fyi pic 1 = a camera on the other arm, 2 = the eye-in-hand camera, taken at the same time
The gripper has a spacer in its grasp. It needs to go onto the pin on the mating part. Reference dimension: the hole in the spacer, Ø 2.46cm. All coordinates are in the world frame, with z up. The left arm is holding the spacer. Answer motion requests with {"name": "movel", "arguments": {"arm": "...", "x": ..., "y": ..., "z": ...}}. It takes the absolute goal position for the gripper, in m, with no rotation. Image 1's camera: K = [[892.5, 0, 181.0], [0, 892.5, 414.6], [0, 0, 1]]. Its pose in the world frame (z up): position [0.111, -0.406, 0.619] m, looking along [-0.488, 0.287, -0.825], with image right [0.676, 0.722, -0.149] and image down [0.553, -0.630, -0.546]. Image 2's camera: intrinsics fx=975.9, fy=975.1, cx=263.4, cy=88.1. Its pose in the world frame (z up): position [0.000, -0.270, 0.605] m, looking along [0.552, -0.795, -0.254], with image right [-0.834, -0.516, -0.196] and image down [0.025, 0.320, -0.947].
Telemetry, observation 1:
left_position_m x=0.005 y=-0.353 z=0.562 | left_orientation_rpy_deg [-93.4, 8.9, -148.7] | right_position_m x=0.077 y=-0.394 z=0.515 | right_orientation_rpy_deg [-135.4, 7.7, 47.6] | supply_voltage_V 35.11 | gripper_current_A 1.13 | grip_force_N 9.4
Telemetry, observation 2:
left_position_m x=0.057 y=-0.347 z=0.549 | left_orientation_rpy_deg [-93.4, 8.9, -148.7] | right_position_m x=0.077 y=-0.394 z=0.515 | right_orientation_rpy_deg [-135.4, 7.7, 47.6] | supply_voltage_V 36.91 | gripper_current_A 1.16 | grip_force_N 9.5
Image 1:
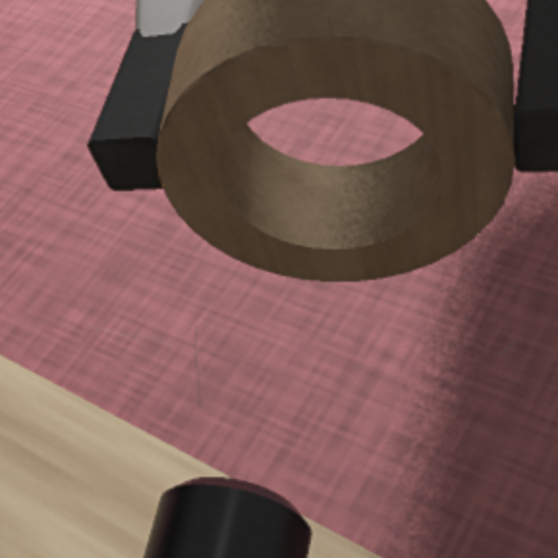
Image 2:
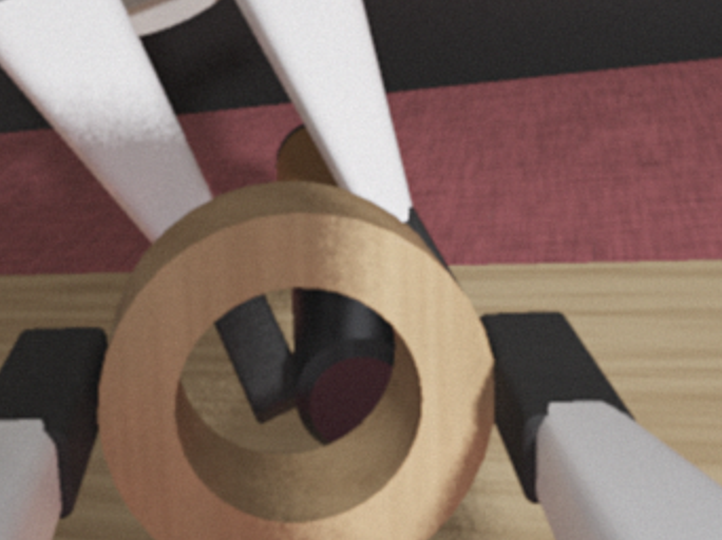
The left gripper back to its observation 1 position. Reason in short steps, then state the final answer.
Now at x=0.057 y=-0.347 z=0.549
Move by x=-0.052 y=-0.006 z=0.013
x: 0.057 - 0.052 = 0.005
y: -0.347 - 0.006 = -0.353
z: 0.549 + 0.013 = 0.562
Answer: {"name": "movel", "arguments": {"arm": "left", "x": 0.005, "y": -0.353, "z": 0.562}}
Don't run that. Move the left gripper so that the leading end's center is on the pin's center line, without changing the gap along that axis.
{"name": "movel", "arguments": {"arm": "left", "x": 0.051, "y": -0.349, "z": 0.524}}
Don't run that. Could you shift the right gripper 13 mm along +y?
{"name": "movel", "arguments": {"arm": "right", "x": 0.077, "y": -0.381, "z": 0.515}}
